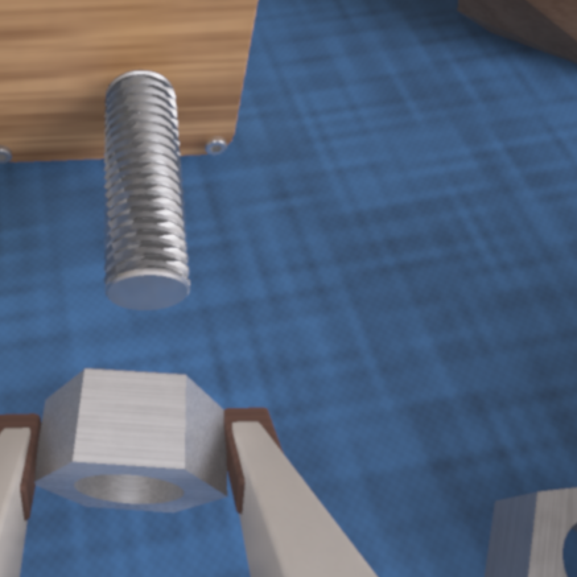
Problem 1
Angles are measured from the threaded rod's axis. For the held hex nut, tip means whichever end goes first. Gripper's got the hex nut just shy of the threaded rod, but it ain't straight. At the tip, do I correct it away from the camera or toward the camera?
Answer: Toward
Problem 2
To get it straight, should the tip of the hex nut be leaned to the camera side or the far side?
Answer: Lean it 7° to the camera side.
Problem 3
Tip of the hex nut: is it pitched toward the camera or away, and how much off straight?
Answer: Away, 7°
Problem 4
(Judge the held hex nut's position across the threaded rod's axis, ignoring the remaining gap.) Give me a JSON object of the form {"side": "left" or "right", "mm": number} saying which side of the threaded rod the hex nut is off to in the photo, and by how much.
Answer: {"side": "left", "mm": 3}
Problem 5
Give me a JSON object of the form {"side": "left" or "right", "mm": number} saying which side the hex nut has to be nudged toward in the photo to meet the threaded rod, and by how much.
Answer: {"side": "right", "mm": 3}
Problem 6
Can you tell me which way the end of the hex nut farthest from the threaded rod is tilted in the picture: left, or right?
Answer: Left
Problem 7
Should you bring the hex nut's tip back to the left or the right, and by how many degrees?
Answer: The left, 5°
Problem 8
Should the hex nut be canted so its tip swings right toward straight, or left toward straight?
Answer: Left
